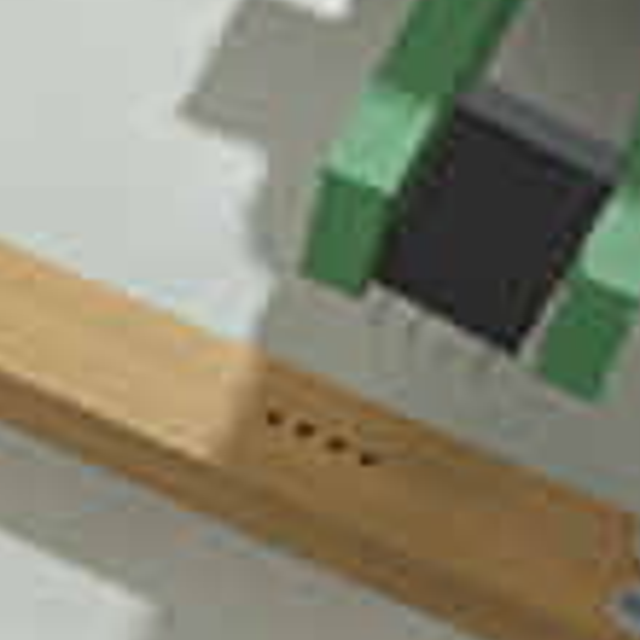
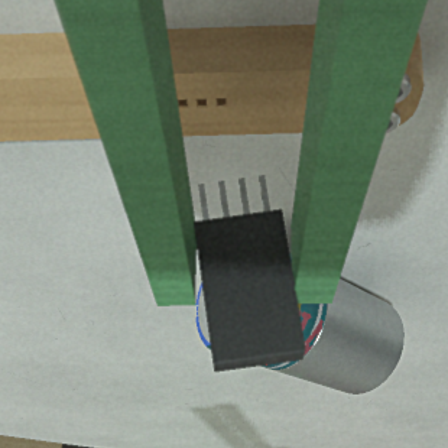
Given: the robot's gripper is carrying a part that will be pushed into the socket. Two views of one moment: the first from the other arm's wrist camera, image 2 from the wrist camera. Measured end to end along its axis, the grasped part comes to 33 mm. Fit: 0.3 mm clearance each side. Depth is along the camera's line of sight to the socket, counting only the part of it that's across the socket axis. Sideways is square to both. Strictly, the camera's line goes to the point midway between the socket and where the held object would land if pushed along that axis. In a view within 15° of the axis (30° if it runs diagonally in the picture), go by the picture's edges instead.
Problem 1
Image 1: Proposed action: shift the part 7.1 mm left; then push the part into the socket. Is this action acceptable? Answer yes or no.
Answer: No. Tilt the part's back end 7° left, pivoting on its leading end. Then make that move, and slide it straight in.
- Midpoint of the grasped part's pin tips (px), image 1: (423, 351)
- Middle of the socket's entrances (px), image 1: (321, 437)
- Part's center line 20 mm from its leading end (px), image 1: (494, 222)
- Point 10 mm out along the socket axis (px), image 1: (338, 376)
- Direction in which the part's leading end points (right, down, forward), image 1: [-0.10, 0.59, 0.80]
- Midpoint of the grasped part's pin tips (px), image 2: (231, 181)
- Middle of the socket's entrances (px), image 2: (192, 103)
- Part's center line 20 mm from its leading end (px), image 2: (247, 288)
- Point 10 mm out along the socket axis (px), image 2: (192, 153)
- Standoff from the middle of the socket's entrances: 16.7 mm
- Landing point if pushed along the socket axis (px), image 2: (230, 96)
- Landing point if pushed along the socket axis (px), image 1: (390, 454)
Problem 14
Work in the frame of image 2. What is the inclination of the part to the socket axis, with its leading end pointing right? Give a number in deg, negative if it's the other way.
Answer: -8
